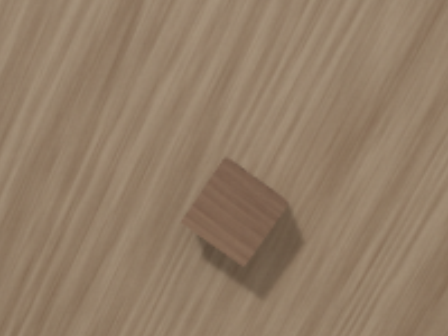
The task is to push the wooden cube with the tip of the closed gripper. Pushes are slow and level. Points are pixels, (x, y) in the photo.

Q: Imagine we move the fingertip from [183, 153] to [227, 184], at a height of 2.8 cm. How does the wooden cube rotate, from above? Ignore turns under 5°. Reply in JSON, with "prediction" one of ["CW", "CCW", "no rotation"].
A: {"prediction": "CW"}
